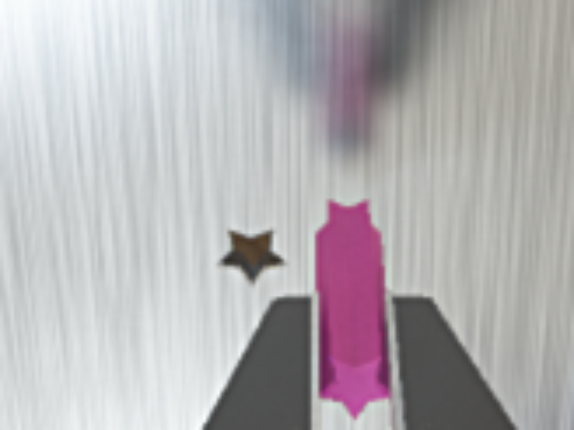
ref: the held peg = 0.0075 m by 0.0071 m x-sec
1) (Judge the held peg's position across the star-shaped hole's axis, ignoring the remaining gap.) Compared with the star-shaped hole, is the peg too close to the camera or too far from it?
Too close
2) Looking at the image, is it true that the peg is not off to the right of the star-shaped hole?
No
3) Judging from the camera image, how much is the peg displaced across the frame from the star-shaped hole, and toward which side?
11.1 mm toward the right
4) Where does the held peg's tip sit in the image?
(347, 222)
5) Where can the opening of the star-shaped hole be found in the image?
(251, 255)
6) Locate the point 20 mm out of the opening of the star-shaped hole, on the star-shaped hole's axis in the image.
(242, 358)
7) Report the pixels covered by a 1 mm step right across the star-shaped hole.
8.3
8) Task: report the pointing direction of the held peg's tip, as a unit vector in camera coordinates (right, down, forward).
[-0.03, -0.40, 0.92]
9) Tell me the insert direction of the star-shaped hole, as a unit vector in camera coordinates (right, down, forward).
[-0.02, -0.43, 0.90]
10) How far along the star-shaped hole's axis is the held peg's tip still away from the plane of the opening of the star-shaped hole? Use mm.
9.0 mm
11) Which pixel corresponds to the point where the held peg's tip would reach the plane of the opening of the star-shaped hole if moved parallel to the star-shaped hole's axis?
(347, 180)
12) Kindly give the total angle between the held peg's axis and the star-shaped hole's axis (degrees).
2 degrees
